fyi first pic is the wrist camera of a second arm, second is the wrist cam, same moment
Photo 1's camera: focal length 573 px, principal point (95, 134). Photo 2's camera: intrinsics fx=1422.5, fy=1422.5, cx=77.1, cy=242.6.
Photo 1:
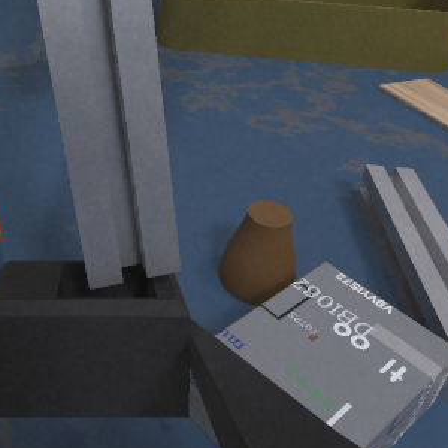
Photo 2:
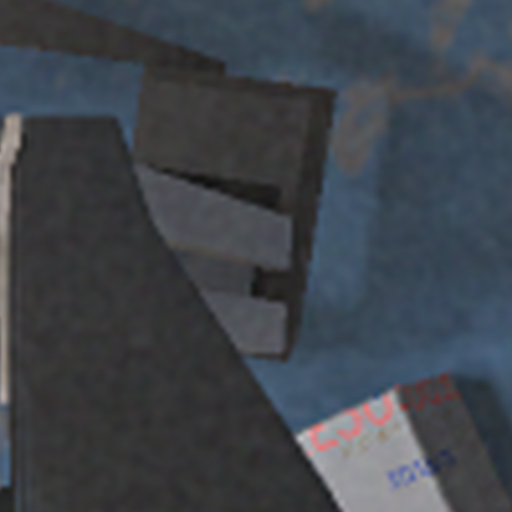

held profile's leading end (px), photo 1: (127, 254)
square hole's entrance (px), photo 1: (105, 279)
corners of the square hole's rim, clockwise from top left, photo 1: (62, 263), (148, 263), (157, 297), (56, 297)
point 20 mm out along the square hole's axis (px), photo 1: (106, 191)
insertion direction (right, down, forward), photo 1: [0.00, 0.99, 0.11]
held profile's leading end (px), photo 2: (224, 282)
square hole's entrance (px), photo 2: (205, 243)
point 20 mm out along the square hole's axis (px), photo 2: (184, 256)
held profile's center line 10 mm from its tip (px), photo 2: (199, 277)
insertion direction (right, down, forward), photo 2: [0.23, -0.09, 0.97]
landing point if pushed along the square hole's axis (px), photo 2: (227, 279)
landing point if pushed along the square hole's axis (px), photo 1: (127, 272)
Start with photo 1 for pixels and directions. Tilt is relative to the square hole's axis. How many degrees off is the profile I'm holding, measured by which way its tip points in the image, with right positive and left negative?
8°
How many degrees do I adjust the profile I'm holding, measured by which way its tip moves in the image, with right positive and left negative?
-8°
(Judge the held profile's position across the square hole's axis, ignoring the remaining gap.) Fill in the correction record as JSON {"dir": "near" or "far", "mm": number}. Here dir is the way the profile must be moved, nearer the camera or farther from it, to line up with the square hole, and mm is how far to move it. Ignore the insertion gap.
{"dir": "near", "mm": 4.4}
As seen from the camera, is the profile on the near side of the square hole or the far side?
far
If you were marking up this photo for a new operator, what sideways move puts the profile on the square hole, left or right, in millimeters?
Left, 4.8 mm
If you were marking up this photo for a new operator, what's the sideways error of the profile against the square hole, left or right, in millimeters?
Right, 4.8 mm
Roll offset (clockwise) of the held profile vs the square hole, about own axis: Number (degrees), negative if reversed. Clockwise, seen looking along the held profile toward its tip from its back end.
-6
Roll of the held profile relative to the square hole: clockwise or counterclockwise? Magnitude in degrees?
counterclockwise, 6 deg
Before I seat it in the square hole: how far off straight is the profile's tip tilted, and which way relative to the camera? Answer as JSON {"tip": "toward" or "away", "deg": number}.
{"tip": "away", "deg": 15}
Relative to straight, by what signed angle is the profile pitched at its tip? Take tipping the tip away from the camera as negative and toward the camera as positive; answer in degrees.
-15°
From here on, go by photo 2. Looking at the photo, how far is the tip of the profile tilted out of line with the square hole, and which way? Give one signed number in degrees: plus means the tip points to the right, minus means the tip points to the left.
14°
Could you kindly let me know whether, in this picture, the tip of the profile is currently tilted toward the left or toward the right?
The tip is tilted toward the right.
